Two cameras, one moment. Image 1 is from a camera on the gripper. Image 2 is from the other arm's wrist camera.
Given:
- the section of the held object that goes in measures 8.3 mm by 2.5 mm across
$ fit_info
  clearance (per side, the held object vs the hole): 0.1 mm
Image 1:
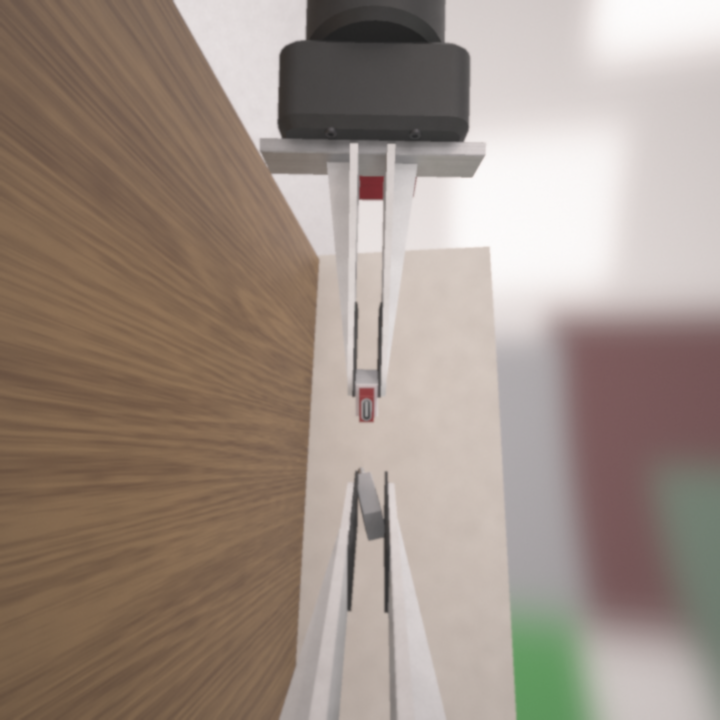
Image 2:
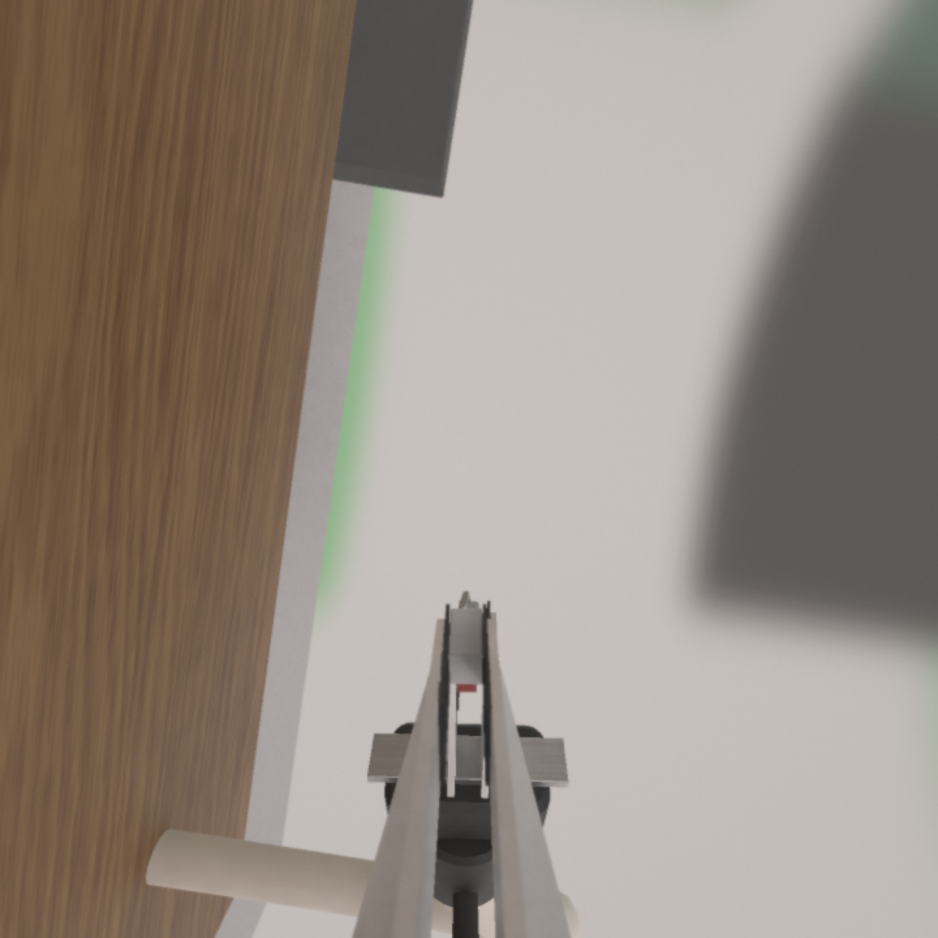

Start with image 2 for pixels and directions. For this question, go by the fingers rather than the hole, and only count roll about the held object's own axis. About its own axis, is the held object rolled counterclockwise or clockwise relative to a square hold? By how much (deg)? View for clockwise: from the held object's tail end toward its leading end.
9.5° counterclockwise
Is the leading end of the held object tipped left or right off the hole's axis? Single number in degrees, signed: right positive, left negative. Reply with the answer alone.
-8.2
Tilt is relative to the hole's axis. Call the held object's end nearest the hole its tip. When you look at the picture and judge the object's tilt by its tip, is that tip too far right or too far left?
The tip is too far left.
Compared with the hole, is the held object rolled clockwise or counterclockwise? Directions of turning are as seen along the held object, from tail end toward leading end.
Counterclockwise
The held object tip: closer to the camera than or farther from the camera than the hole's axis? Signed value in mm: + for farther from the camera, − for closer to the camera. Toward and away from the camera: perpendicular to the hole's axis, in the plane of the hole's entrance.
30
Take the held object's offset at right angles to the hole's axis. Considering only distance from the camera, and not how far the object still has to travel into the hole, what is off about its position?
It is too far from the camera
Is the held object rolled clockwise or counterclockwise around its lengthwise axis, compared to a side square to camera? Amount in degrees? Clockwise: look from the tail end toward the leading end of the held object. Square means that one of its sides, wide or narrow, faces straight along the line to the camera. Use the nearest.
20.8° counterclockwise
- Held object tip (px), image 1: (361, 475)
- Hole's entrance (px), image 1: (366, 409)
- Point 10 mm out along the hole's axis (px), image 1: (366, 422)
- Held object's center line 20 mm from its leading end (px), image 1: (369, 504)
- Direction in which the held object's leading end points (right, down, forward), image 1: [-0.14, -0.24, 0.96]
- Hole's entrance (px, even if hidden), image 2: (467, 674)
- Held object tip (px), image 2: (464, 599)
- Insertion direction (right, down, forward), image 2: [-0.01, -0.77, -0.64]
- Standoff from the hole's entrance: 2 mm
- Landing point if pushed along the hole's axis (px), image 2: (464, 595)
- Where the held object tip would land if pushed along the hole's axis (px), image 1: (362, 472)
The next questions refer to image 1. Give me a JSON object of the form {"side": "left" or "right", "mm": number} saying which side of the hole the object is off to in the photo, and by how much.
{"side": "left", "mm": 2}
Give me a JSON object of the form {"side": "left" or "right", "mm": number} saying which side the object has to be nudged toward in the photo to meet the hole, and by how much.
{"side": "right", "mm": 2}
